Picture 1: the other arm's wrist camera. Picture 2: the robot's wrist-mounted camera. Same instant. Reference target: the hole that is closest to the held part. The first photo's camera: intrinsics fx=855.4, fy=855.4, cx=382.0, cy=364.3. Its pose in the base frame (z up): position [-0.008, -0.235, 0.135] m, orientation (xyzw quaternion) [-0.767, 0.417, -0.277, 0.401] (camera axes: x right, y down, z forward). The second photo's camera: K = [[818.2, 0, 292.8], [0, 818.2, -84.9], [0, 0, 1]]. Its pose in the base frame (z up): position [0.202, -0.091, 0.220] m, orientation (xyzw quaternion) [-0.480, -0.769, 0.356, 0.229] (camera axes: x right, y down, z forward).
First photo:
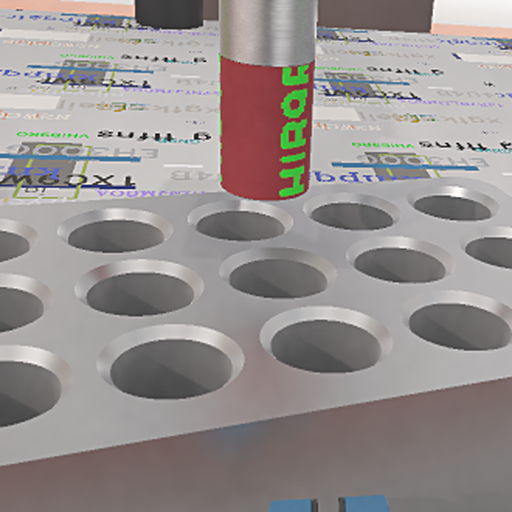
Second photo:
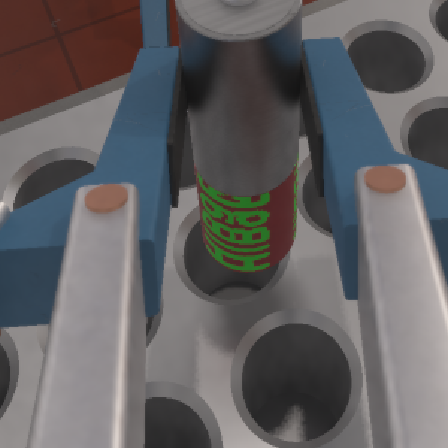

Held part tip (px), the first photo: (264, 185)
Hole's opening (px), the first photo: (278, 271)
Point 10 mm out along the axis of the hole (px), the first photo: (280, 227)
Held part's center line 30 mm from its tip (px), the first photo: (267, 34)
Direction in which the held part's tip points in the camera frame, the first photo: [-0.09, 0.85, 0.52]
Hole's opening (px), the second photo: (232, 246)
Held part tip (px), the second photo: (249, 228)
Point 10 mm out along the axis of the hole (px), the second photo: (230, 221)
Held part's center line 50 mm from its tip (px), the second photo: (241, 59)
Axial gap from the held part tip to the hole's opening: 16.7 mm
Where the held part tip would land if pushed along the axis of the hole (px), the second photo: (251, 270)
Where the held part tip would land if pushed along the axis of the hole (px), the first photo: (263, 259)
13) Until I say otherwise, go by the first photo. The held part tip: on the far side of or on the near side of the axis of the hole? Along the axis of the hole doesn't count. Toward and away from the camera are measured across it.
Far side
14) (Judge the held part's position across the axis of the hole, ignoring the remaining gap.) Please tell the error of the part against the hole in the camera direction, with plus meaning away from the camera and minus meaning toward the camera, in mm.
+5.9 mm
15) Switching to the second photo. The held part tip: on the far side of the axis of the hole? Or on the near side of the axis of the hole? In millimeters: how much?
Near side, 5.6 mm
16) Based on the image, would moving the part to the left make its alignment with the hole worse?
No
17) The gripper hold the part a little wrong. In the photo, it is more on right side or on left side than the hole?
Right side
